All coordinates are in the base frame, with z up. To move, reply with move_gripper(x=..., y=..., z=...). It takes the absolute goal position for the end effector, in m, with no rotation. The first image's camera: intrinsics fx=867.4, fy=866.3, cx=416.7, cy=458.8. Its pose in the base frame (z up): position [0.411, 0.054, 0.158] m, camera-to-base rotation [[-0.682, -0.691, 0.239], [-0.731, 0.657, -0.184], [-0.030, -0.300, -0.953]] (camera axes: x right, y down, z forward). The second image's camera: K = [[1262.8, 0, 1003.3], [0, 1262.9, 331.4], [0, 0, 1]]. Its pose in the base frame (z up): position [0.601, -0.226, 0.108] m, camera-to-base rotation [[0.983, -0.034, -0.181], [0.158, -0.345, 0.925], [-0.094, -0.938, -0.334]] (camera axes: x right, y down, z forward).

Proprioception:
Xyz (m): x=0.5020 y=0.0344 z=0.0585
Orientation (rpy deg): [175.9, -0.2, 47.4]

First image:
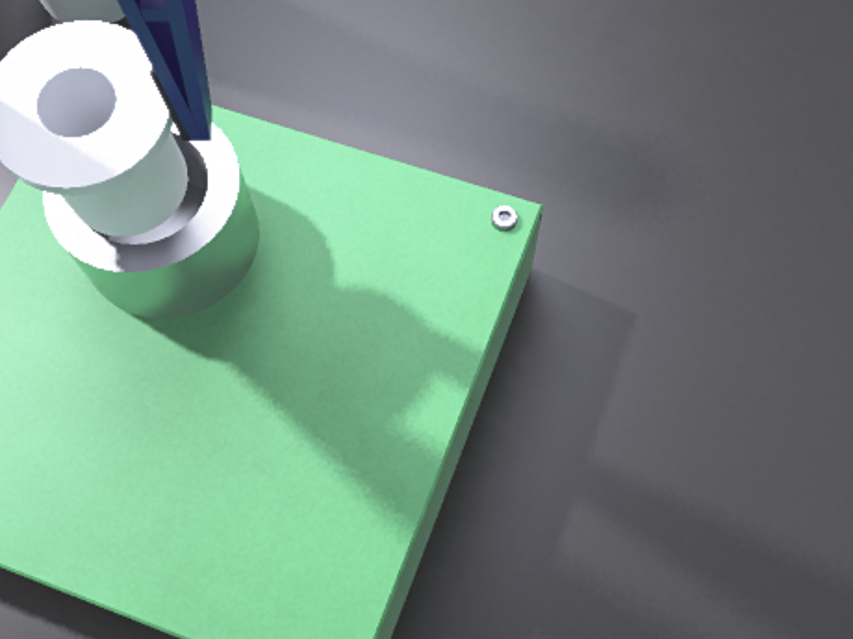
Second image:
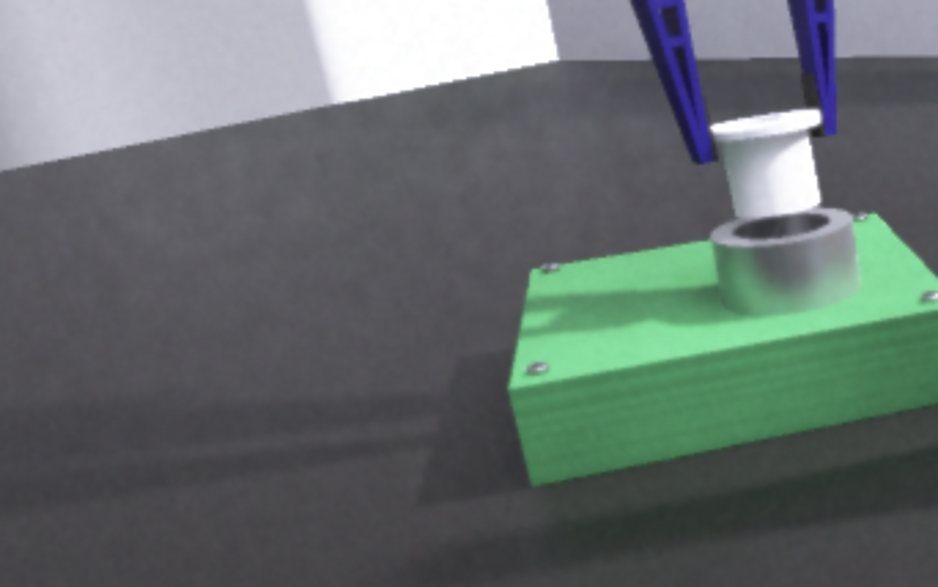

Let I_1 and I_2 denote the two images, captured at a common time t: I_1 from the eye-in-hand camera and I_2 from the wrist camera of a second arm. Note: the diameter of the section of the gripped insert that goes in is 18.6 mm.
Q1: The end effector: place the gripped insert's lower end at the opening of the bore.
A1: move_gripper(x=0.5029, y=0.0326, z=0.0548)
